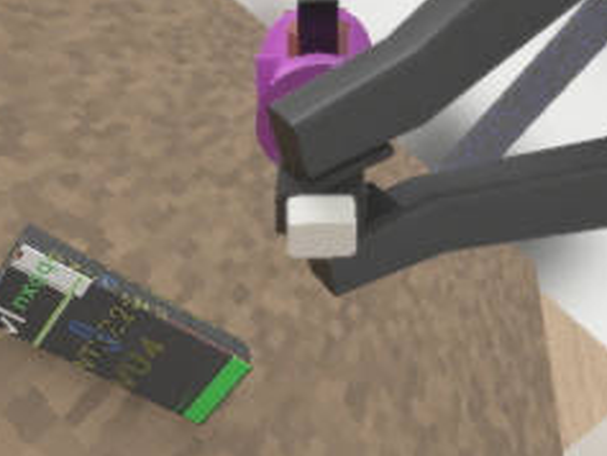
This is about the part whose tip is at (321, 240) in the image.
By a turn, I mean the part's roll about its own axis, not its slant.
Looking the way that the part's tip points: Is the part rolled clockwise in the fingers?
No

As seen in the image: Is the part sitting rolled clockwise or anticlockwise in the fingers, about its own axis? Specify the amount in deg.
Clockwise, 13°

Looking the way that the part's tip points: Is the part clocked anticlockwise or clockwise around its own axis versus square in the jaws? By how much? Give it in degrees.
Anticlockwise, 13°
